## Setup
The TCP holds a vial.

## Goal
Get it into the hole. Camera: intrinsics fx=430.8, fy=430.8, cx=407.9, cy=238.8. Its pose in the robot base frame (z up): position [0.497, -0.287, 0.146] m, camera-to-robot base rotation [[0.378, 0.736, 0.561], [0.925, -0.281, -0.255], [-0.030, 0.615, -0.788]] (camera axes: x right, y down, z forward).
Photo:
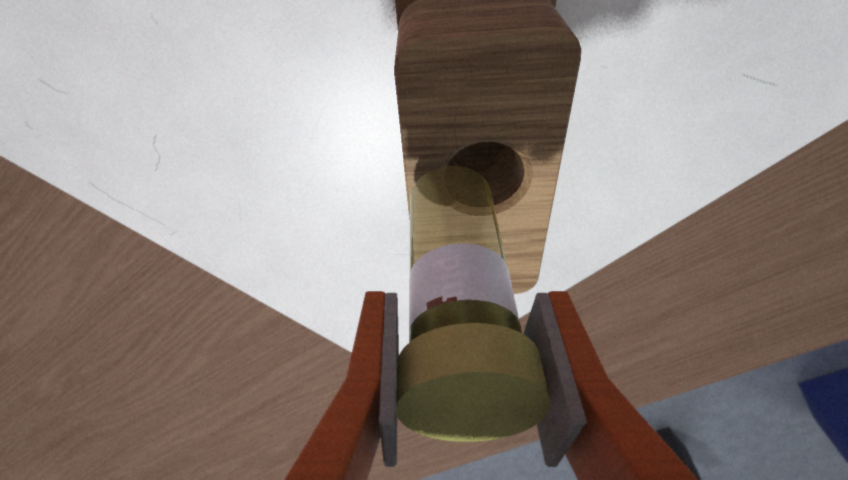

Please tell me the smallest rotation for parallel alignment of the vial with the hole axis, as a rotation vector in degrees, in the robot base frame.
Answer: [1, 0, 0]
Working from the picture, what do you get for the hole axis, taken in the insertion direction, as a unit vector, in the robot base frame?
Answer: [-0.09, 0.03, -1.00]
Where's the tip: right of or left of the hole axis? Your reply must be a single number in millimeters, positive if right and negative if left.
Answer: -10.5
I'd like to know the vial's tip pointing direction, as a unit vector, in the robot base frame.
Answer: [-0.10, 0.01, -0.99]
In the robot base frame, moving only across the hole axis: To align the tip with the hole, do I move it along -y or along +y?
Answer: +y
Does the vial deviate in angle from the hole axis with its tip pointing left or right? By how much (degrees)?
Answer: 1° left
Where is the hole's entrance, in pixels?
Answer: (484, 180)
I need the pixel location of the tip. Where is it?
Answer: (450, 197)
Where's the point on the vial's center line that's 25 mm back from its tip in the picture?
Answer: (456, 261)
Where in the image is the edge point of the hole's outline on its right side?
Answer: (525, 174)
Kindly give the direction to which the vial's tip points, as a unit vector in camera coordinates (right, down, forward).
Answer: [0.01, -0.69, 0.72]
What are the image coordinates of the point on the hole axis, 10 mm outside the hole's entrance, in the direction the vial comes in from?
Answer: (488, 201)
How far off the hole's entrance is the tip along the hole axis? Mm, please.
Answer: 7.0 mm
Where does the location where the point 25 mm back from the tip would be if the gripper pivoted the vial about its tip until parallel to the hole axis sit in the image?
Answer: (455, 261)
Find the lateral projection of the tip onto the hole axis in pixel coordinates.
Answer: (487, 195)
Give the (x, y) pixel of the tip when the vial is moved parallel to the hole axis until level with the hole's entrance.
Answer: (449, 183)
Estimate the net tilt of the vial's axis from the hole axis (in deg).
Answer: 1
